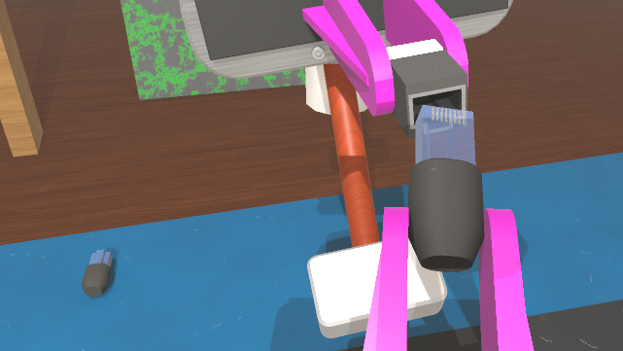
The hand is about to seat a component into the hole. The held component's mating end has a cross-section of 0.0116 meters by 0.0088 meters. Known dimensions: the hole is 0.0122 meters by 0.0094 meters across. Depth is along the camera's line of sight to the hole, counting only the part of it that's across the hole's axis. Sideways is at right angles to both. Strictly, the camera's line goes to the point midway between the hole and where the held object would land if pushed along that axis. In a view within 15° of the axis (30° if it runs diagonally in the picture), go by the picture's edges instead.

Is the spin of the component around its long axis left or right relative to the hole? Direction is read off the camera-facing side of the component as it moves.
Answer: Right
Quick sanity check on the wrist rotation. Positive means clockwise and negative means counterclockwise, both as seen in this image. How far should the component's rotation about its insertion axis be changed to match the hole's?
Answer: -12°
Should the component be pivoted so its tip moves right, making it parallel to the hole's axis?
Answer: No
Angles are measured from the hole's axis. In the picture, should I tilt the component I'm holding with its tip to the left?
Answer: Yes
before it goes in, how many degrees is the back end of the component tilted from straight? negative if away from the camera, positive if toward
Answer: -15°
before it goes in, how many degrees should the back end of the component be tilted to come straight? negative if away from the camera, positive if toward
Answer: +15°
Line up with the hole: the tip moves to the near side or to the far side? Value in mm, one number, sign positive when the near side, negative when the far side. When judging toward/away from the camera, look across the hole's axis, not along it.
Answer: -2.9
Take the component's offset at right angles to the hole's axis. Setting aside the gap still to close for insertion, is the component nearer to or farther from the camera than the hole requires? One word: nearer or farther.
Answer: nearer
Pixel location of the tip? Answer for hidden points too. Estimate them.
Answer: (444, 116)
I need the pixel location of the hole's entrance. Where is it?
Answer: (437, 107)
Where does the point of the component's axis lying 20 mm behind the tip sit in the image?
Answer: (445, 193)
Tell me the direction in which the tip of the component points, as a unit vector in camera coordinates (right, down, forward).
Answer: [0.04, -0.88, 0.47]
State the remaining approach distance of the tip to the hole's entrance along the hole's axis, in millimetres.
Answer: 9.3 mm
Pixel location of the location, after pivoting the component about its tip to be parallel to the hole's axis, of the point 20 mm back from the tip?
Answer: (477, 159)
